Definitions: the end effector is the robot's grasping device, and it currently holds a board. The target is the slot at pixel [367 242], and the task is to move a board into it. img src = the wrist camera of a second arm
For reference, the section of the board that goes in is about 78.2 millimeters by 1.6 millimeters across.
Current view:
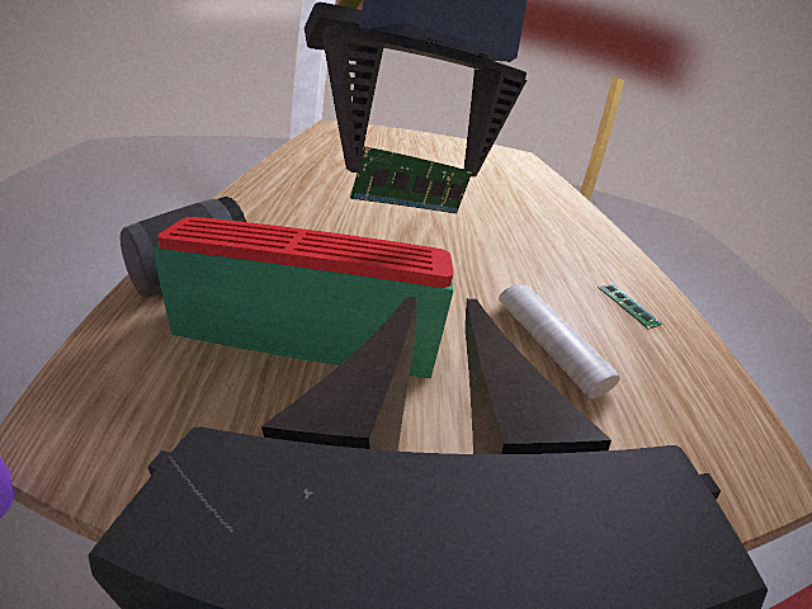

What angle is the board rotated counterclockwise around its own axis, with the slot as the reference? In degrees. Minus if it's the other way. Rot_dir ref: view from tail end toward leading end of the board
32
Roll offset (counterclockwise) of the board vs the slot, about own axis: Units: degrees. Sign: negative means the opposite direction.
32
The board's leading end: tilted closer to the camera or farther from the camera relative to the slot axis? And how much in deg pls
0°
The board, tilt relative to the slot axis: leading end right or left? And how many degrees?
Left, 9°
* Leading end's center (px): (407, 206)
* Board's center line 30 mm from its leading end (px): (423, 160)
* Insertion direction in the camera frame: [-0.15, 0.86, 0.49]
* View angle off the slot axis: 69°
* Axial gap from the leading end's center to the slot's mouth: 25.6 mm
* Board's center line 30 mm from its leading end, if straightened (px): (415, 158)
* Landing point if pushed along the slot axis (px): (401, 245)
